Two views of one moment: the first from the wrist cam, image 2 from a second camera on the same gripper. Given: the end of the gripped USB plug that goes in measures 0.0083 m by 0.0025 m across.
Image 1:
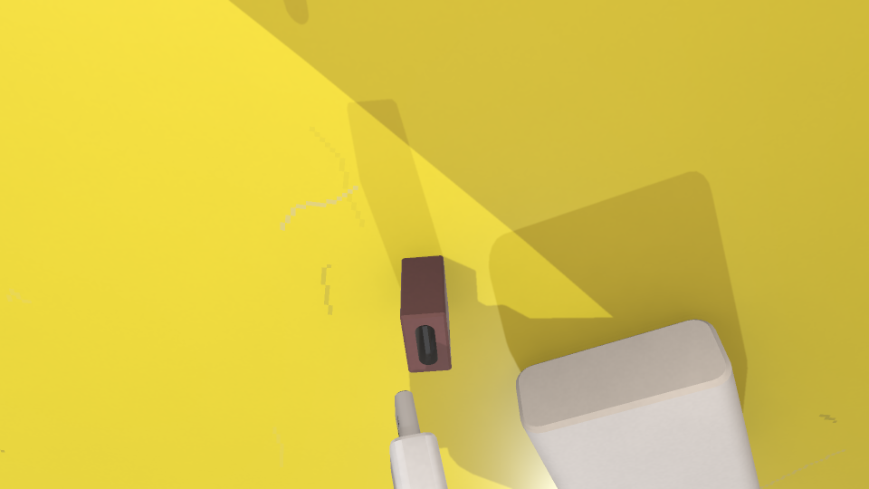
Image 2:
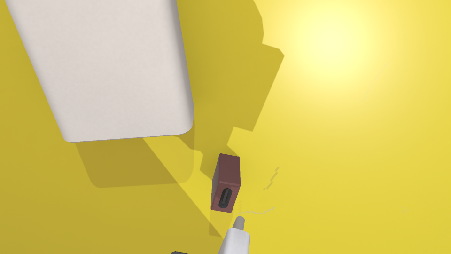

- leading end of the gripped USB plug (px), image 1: (403, 404)
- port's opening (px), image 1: (426, 345)
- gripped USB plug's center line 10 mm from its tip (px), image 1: (416, 472)
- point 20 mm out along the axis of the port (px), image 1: (428, 460)
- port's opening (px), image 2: (225, 198)
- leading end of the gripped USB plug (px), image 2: (236, 227)
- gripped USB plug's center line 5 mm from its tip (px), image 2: (235, 238)
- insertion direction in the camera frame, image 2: [0.01, -0.57, 0.82]
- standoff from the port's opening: 11 mm
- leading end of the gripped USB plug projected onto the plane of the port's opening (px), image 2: (236, 199)
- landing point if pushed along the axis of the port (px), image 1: (404, 348)
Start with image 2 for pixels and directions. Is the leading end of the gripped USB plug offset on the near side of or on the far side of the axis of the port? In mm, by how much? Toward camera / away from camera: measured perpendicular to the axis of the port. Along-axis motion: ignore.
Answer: far side, 1 mm
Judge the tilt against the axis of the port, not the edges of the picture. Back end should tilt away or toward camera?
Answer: away
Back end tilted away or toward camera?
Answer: toward
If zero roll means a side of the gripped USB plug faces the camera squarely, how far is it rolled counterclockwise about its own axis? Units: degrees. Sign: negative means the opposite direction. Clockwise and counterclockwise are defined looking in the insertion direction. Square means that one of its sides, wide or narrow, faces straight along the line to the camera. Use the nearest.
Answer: -12
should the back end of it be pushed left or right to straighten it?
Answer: right
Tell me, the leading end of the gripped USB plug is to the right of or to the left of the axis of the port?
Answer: right
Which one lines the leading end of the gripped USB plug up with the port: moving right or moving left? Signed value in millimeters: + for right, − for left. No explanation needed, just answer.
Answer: -3
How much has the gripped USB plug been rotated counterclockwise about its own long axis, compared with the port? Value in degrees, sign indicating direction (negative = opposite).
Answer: -5
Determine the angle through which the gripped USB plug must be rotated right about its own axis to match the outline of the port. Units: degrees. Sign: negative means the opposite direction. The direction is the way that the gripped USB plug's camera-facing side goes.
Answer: -5
